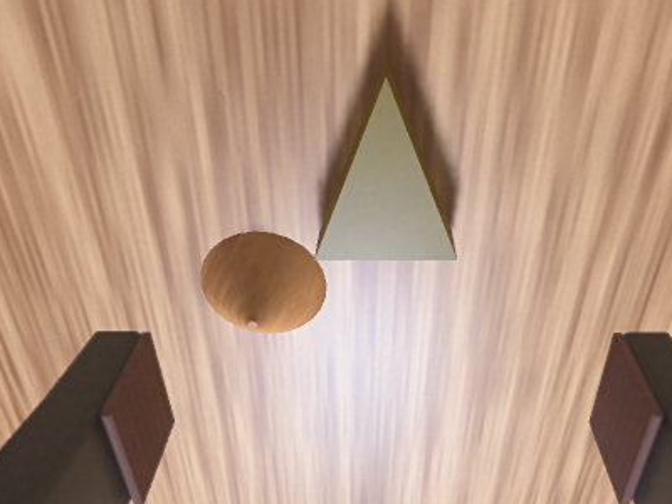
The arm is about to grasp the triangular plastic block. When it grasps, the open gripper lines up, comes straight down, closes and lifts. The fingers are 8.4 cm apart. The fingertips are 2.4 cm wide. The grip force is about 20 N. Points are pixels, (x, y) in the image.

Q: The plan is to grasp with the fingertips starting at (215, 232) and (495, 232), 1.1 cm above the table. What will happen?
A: It's held firmly, and lifts cleanly.
